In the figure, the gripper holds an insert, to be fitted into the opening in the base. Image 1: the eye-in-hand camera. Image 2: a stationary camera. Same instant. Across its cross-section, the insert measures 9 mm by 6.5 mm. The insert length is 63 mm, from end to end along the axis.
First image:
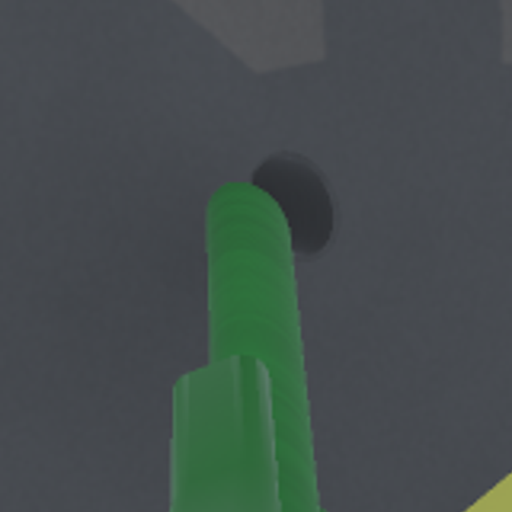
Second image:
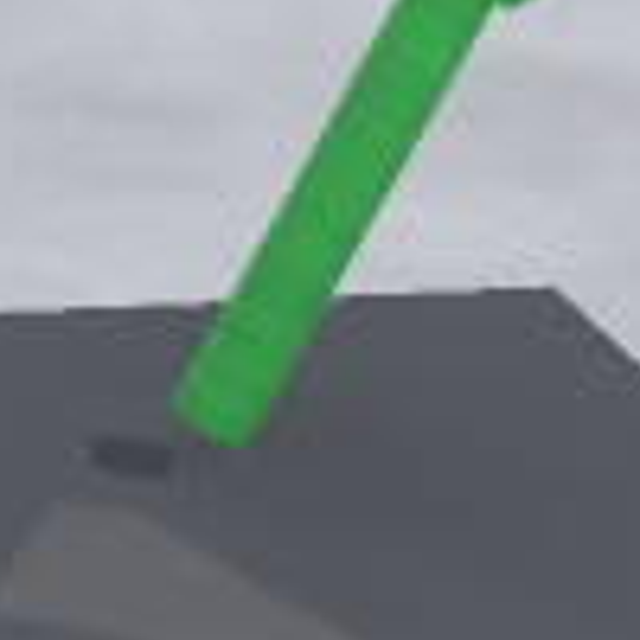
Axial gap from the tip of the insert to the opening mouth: 2.8 mm
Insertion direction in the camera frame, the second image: [-0.06, 0.93, 0.37]
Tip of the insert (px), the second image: [207, 428]
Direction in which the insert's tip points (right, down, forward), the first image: [0.00, -0.46, 0.89]
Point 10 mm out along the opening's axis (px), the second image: [142, 337]
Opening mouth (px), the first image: [294, 207]
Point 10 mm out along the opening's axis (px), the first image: [344, 216]
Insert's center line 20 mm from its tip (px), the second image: [329, 210]
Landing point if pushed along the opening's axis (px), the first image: [235, 224]
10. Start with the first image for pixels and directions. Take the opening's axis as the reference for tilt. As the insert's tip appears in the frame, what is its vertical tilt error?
Tip tilted up
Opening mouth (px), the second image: [133, 454]
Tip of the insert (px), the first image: [248, 227]
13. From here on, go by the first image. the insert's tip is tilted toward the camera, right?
no
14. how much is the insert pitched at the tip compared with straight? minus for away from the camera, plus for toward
-17.5°
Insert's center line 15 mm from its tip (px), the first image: [253, 298]
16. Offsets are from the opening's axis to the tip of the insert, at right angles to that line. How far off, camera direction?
5.1 mm too close to the camera.
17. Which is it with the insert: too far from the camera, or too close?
Too close to the camera, 5.1 mm.
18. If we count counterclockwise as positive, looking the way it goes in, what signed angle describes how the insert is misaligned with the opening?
-3.2°
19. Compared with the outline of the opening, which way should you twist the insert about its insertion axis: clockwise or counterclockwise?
Twist it counterclockwise.
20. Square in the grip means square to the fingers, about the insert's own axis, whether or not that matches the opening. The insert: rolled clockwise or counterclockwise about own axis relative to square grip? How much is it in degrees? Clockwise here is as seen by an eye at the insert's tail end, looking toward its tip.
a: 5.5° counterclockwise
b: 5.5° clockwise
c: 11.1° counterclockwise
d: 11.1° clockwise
a
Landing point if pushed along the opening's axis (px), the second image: [204, 460]
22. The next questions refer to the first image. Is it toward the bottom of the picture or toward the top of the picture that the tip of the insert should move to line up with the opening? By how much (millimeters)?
2.5 mm up
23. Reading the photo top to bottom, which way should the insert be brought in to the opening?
Toward the top
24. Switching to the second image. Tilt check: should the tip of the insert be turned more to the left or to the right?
right
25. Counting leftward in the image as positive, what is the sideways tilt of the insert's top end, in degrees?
-24.4°
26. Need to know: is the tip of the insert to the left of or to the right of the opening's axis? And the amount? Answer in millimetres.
5.7 mm right
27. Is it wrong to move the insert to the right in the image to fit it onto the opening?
Yes
